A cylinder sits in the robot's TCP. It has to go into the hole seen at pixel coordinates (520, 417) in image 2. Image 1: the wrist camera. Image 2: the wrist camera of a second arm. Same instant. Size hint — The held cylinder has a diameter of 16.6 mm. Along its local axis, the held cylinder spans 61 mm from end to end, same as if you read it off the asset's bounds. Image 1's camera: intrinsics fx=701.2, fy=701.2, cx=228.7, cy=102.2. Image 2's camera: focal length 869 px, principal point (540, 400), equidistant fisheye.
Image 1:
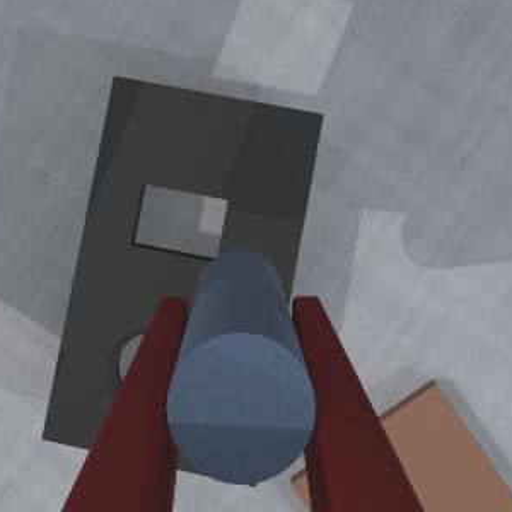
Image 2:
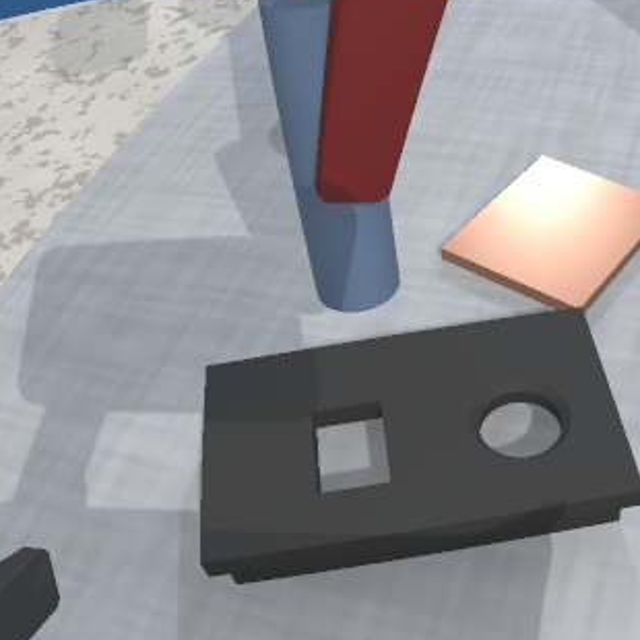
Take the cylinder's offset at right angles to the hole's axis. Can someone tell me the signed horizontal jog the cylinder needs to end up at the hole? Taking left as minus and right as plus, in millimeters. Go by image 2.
+29.4 mm
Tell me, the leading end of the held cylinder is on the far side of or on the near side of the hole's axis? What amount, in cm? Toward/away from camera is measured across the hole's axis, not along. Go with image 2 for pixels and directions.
Far side, 1.60 cm
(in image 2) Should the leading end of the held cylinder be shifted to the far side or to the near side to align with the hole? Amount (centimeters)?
Near side, 1.60 cm
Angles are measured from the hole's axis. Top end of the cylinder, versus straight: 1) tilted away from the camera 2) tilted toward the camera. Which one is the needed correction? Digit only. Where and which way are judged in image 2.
2
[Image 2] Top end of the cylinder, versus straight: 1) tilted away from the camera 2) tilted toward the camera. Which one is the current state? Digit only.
1
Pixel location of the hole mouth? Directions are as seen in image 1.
(150, 373)
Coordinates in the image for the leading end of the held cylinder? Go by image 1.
(239, 291)
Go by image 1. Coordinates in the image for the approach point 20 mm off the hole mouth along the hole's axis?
(133, 403)
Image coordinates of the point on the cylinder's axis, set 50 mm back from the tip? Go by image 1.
(240, 375)
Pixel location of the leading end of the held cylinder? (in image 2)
(358, 284)
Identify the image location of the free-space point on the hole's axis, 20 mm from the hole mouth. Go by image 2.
(519, 353)
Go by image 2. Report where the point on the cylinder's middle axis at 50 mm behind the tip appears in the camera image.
(319, 51)
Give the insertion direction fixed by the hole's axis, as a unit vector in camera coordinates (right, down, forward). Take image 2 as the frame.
[-0.01, 0.63, 0.78]
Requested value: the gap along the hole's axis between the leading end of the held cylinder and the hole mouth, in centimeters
2.78 cm
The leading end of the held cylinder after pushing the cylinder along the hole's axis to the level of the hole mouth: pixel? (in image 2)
(376, 376)
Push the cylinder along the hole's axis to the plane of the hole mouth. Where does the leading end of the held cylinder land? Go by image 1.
(244, 267)
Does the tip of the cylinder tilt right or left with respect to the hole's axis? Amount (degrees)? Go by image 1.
Left, 3 degrees
